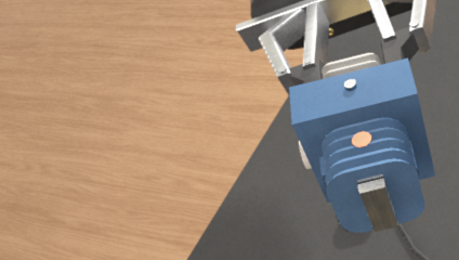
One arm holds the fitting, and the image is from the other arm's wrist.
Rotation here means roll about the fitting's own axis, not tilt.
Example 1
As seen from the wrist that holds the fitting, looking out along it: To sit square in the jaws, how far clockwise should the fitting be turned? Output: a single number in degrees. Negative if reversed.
7

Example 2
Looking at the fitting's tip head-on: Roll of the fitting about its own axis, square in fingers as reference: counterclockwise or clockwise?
Clockwise

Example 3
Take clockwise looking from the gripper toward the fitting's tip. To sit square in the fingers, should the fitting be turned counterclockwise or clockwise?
Clockwise

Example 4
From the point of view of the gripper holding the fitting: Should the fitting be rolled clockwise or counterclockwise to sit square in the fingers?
Clockwise
